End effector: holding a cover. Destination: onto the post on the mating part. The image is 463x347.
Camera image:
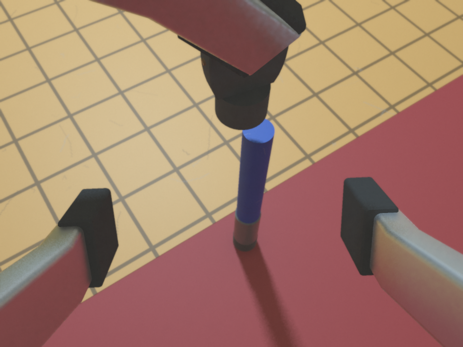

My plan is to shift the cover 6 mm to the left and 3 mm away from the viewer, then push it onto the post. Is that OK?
No. That move goes the wrong way. Shift the cover 6 mm to the right and 3 mm away from the viewer. Then slide it straight on.
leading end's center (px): [241, 109]
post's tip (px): [258, 130]
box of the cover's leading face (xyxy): [214, 90, 267, 130]
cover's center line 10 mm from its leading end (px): [242, 87]
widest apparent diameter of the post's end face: 32 px
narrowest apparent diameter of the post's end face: 26 px
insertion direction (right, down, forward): [-0.02, 0.52, 0.86]
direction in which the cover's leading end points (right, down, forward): [-0.02, 0.52, 0.86]
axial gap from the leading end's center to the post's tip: 13 mm
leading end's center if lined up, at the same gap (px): [261, 104]
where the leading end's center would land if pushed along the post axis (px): [239, 135]
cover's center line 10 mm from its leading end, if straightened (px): [242, 87]
